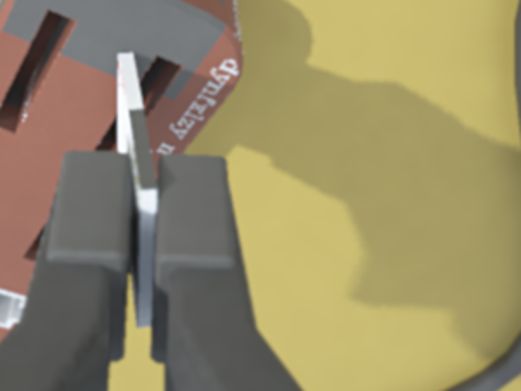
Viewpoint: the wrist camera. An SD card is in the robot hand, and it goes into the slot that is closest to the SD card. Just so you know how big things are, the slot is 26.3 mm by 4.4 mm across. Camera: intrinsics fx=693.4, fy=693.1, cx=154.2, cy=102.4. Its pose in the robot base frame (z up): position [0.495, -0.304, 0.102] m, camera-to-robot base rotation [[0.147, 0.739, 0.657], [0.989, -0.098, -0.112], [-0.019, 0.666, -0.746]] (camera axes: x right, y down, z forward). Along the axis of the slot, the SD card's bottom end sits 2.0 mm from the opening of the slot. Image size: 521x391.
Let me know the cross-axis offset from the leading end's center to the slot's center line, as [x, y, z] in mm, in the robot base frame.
[1.7, 0.8, 0.0]
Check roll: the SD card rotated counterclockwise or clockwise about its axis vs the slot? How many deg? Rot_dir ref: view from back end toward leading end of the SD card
25 degrees counterclockwise
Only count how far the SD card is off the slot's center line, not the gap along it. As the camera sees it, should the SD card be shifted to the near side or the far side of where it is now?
the far side
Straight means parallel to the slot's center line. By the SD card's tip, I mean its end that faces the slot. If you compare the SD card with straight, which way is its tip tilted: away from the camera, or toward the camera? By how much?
Away from the camera, 9 degrees
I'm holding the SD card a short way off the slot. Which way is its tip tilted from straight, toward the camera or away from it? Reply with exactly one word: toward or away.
away
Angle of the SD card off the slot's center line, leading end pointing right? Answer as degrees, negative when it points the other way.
-7
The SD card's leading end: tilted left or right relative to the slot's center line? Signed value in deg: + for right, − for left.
-7
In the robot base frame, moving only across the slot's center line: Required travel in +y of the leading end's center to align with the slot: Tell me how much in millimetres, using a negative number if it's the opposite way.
0.8
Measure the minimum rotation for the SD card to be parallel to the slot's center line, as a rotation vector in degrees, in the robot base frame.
[9, 7, 0]
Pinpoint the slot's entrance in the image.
(132, 116)
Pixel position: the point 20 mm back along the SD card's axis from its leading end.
(137, 199)
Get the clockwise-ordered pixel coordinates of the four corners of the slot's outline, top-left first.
(157, 56), (182, 66), (110, 168), (87, 160)
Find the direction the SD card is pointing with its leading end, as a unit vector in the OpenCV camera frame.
[-0.12, -0.55, 0.83]
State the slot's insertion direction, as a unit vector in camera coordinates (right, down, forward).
[0.02, -0.67, 0.75]
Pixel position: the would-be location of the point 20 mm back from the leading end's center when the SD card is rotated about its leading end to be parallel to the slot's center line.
(117, 215)
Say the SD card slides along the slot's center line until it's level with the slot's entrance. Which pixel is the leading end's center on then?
(125, 109)
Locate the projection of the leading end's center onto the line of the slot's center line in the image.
(131, 124)
